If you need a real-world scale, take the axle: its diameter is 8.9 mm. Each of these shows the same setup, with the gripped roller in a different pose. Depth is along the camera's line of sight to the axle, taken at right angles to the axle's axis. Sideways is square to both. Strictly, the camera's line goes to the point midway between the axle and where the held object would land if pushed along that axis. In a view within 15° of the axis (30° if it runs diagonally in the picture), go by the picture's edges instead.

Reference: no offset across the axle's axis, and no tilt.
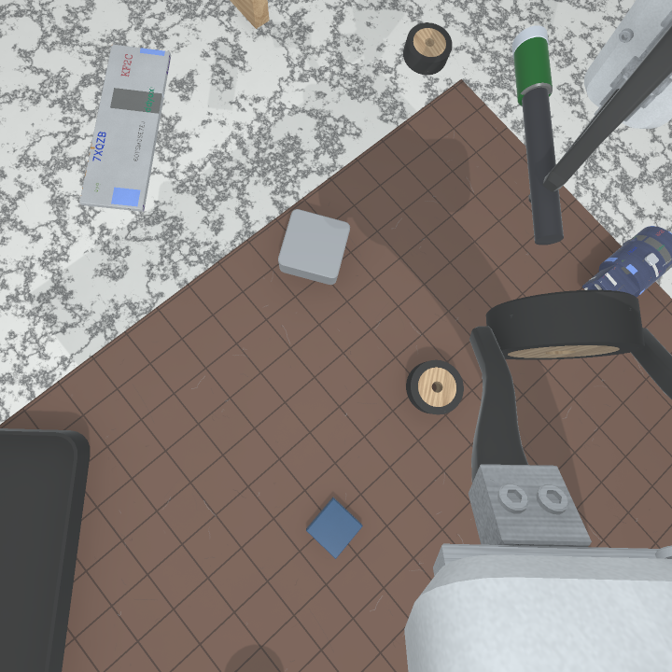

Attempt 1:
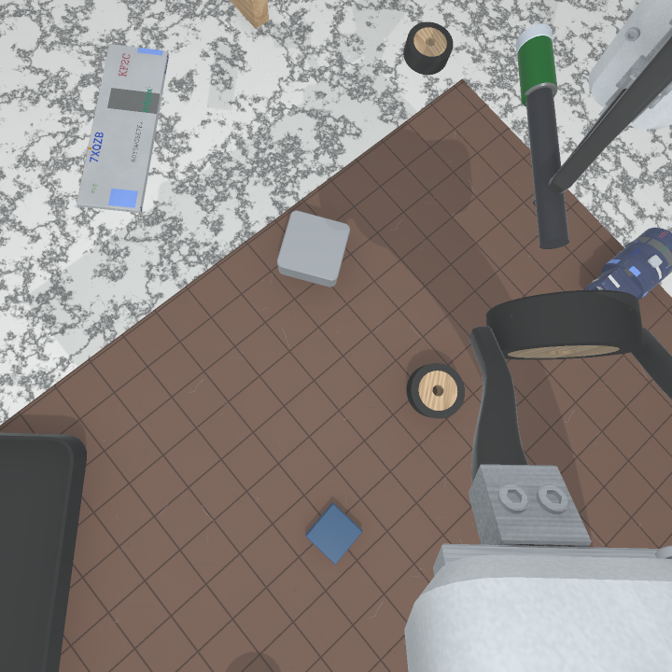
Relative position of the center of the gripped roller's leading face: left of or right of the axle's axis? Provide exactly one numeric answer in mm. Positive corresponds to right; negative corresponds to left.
-1.4

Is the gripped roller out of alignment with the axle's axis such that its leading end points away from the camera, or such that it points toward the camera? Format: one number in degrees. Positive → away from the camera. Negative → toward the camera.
0

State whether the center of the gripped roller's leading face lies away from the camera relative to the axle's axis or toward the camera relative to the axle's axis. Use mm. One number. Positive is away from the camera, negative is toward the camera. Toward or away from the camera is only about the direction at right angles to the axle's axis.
2.9

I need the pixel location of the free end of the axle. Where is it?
(554, 244)

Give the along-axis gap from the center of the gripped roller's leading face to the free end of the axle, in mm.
21.4

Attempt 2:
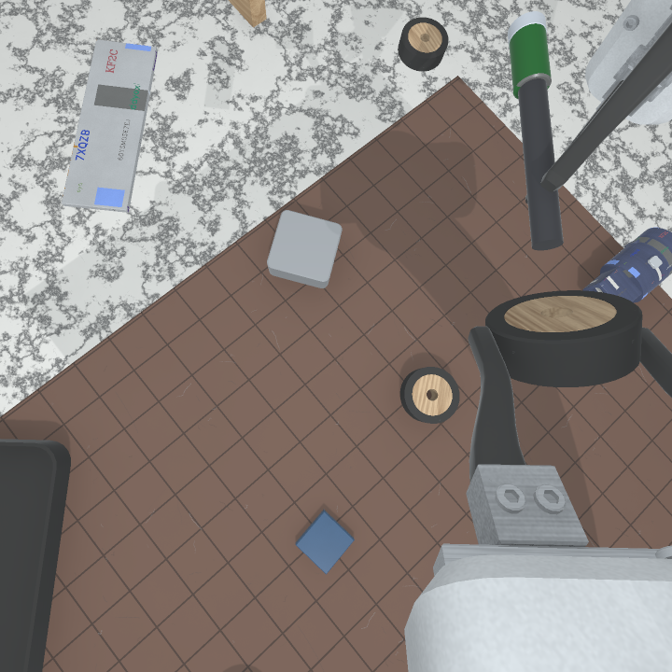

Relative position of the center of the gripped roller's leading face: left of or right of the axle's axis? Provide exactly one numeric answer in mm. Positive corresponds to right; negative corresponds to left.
0.8

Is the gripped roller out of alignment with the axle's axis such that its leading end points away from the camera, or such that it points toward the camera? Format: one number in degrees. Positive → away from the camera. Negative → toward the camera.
-34

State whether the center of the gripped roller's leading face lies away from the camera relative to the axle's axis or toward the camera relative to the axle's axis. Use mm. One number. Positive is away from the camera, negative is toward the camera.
9.0

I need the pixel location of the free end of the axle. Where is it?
(547, 245)

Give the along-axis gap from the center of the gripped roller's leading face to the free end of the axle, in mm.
20.2

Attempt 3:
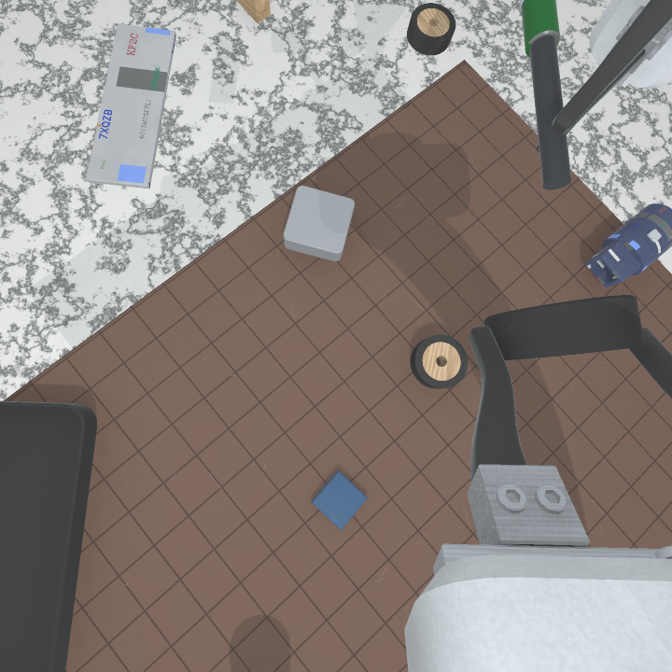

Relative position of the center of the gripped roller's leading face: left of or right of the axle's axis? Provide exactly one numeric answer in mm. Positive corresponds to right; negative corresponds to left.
-4.7

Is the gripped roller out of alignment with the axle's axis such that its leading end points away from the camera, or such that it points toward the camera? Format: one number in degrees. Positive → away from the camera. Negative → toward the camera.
-9

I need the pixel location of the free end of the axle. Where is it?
(557, 183)

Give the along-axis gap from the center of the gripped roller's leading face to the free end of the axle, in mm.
45.4

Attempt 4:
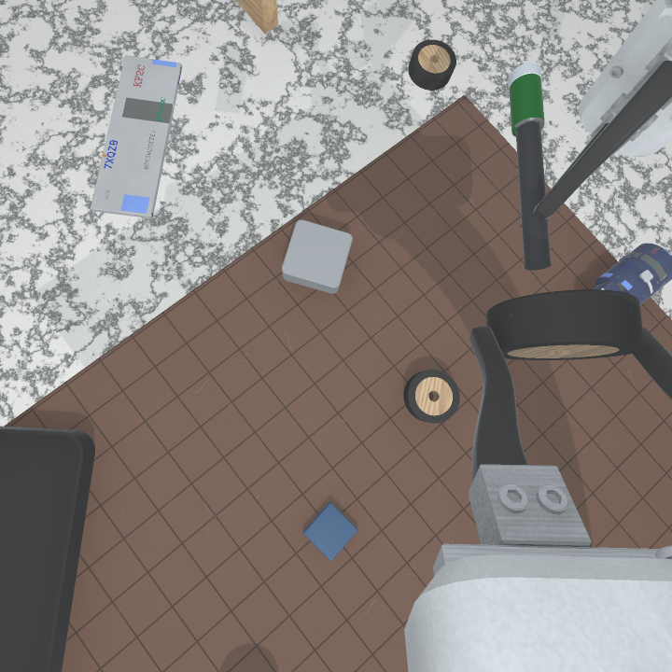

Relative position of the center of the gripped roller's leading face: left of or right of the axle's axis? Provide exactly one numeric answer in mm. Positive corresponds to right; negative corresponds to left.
4.8

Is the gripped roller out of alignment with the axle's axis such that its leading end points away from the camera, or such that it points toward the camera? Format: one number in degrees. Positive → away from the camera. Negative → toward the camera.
0

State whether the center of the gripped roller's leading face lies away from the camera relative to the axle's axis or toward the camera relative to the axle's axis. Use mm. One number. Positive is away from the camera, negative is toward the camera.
-8.2

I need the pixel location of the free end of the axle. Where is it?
(537, 266)

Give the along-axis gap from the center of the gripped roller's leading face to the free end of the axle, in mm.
18.3

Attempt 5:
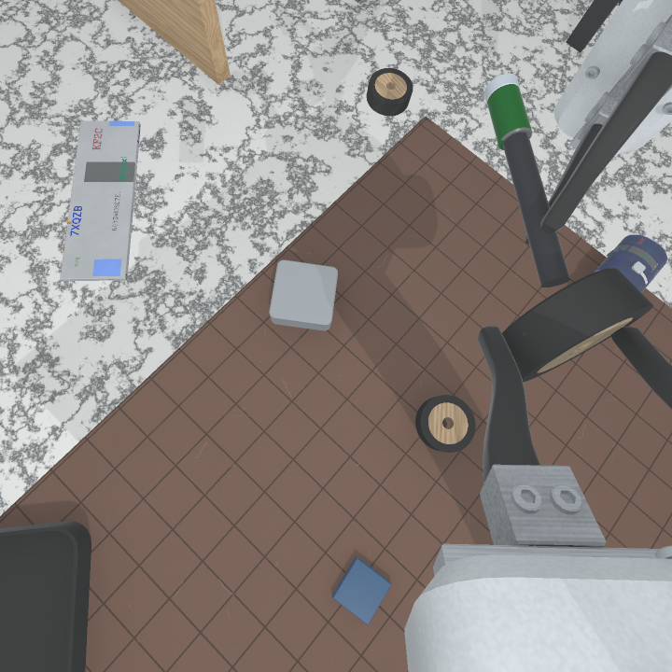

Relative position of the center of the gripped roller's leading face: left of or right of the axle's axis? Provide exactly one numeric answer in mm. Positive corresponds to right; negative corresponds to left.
-3.1

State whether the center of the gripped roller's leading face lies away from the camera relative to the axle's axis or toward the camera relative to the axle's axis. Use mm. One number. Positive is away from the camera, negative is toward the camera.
2.9

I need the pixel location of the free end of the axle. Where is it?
(555, 282)

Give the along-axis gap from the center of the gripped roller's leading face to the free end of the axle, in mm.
8.5

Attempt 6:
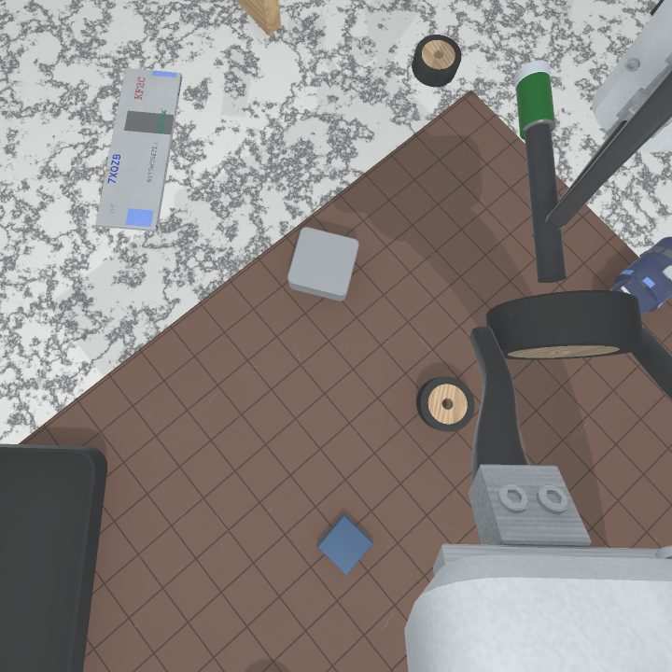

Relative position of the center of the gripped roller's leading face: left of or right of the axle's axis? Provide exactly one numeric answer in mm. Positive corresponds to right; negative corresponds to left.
0.4

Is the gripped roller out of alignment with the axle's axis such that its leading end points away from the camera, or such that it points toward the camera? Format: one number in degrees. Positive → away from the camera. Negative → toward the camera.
0

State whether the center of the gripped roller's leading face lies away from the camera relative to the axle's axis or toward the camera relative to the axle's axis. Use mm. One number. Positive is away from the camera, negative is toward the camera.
-1.5

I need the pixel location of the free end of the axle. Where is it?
(551, 279)

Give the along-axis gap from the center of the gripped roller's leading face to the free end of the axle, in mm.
10.6
